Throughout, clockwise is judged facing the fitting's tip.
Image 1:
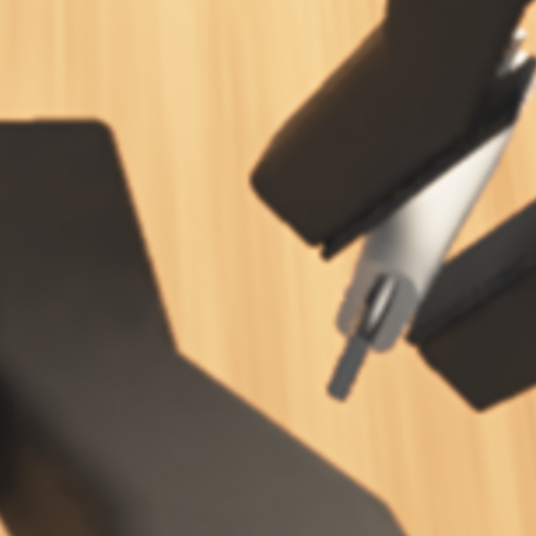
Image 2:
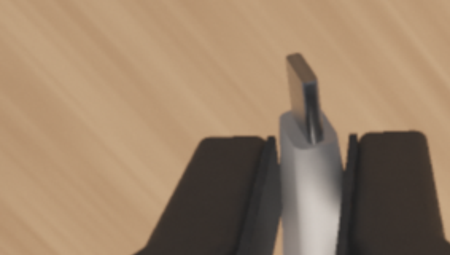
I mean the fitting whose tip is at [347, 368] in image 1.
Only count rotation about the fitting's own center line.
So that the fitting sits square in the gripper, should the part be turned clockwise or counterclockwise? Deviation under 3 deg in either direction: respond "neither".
clockwise
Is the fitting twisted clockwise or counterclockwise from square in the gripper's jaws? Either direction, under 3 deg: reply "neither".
counterclockwise
